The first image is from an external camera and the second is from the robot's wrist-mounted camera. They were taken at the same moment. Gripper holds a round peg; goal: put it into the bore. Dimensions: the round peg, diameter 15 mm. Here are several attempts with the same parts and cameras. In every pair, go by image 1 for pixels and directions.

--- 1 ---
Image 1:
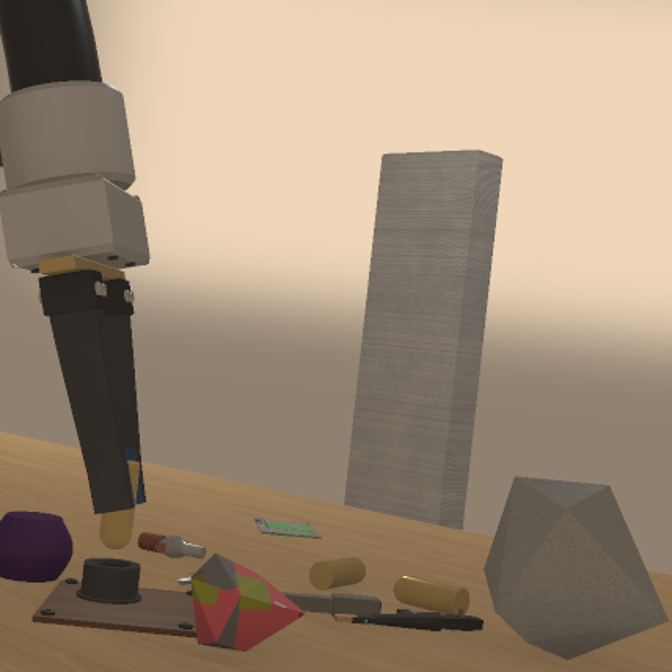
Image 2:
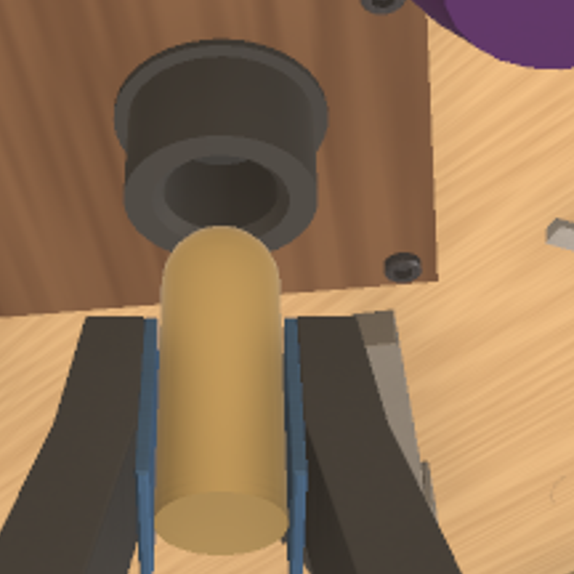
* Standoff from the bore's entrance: 6 mm

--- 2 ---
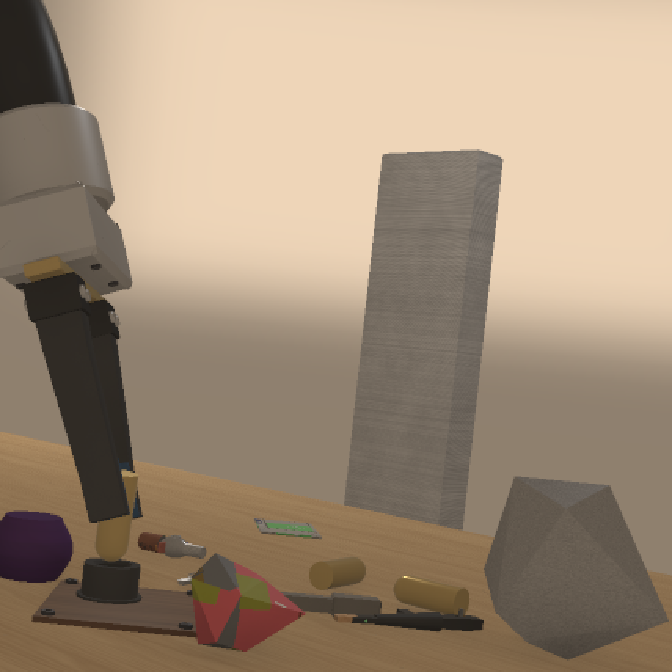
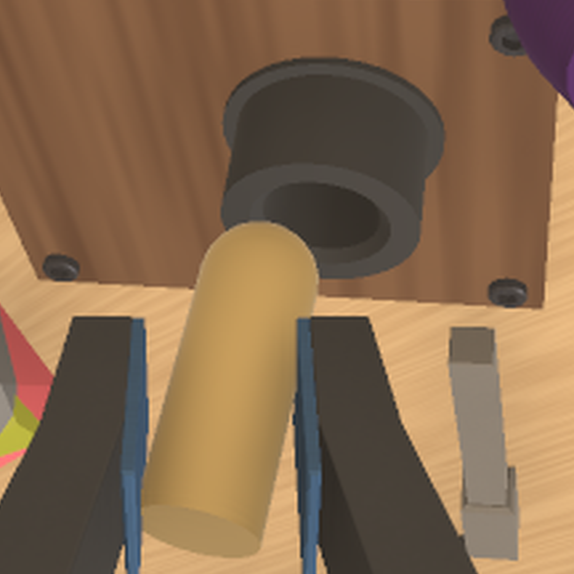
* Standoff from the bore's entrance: 2 mm
